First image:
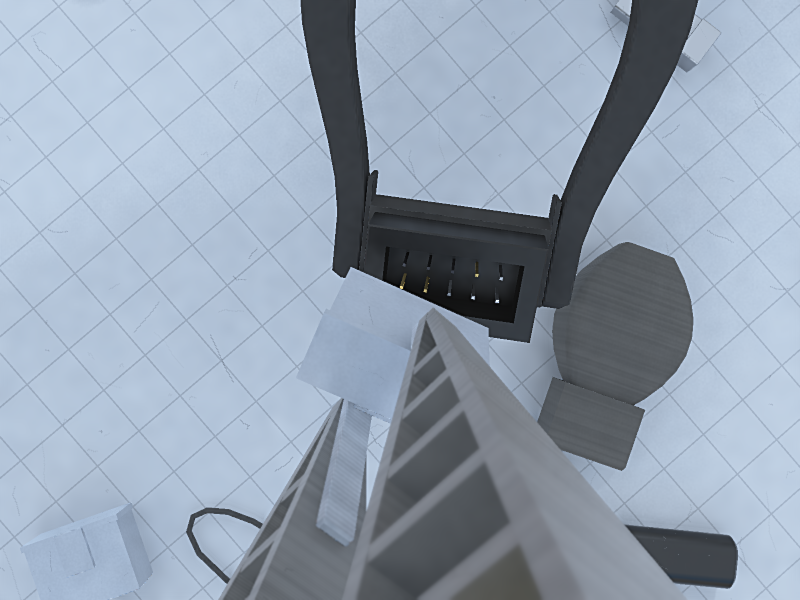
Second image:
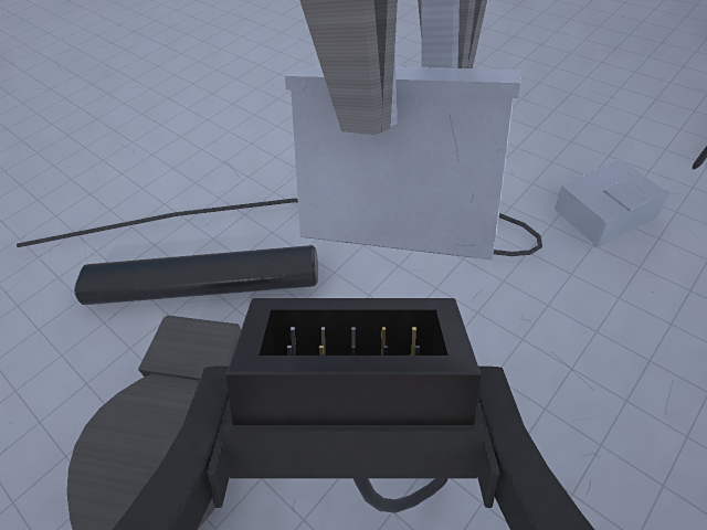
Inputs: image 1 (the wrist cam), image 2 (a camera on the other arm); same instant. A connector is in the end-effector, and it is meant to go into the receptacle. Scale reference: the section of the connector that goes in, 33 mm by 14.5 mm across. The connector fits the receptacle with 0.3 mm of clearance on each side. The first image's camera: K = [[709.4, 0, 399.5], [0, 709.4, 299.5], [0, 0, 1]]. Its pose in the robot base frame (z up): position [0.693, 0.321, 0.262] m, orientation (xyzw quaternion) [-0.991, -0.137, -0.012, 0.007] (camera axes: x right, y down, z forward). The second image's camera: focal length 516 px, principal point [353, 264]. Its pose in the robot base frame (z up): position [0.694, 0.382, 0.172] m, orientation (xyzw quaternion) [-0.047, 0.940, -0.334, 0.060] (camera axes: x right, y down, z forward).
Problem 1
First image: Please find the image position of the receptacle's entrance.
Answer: [450, 285]

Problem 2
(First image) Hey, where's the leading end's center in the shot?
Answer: [406, 324]

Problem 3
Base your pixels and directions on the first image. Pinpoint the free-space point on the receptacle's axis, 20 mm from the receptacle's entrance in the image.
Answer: [446, 317]

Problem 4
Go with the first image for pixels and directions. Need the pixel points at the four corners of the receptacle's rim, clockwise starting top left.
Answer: [385, 246], [524, 266], [513, 323], [379, 303]

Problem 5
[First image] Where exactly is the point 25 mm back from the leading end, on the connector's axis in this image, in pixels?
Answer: [395, 377]

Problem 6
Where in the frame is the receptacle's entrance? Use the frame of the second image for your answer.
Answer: [353, 330]

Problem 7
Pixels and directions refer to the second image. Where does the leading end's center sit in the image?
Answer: [400, 232]

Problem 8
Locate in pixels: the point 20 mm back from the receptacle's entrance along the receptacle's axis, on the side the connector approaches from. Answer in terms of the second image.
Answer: [353, 234]

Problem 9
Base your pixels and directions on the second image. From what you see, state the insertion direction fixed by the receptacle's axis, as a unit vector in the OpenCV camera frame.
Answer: [0.00, 0.89, 0.46]

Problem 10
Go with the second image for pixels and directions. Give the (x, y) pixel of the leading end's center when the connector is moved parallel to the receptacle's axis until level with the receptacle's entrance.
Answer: [396, 320]

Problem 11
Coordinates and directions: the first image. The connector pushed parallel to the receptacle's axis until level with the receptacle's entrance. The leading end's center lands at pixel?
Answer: [414, 293]

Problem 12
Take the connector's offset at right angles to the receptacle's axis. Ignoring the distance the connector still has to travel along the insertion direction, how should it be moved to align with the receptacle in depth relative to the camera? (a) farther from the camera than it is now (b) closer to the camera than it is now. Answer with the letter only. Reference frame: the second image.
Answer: b

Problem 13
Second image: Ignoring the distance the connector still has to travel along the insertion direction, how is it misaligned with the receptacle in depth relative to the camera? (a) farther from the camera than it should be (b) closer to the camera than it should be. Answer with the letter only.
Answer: a

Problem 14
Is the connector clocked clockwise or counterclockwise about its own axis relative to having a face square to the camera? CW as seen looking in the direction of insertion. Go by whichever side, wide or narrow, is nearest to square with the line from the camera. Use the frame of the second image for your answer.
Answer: clockwise

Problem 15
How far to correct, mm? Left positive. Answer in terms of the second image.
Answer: 8 mm

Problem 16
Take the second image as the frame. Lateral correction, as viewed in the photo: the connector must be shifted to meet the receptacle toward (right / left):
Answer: Left

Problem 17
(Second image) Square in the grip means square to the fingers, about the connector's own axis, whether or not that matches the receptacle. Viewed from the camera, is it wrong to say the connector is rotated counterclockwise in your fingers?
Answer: No

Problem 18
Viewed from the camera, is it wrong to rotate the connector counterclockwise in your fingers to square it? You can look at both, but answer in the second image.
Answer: Yes

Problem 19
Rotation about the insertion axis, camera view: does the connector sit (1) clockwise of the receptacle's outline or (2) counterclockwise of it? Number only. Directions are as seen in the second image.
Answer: 1

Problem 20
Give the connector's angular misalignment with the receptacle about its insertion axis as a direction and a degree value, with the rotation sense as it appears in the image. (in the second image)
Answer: clockwise 17 deg
